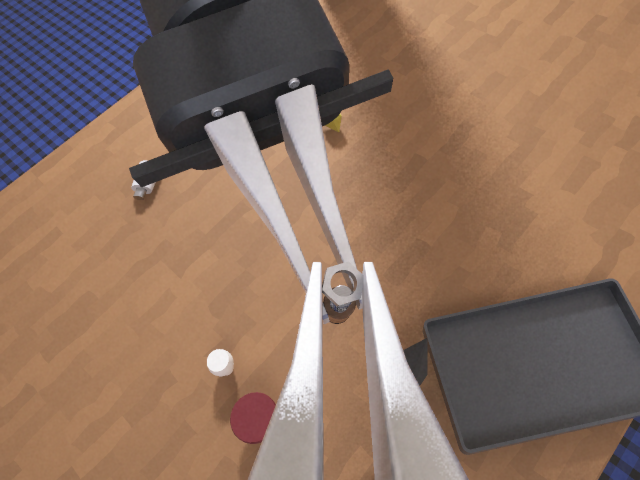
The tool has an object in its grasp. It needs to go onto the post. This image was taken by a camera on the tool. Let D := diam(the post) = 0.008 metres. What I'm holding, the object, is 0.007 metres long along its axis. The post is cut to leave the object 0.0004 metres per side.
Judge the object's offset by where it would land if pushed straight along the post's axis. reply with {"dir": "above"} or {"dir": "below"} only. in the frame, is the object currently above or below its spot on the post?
{"dir": "above"}
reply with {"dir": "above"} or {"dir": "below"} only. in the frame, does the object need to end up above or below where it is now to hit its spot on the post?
{"dir": "below"}
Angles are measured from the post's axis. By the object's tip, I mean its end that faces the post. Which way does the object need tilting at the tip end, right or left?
Right
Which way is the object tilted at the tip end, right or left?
Left
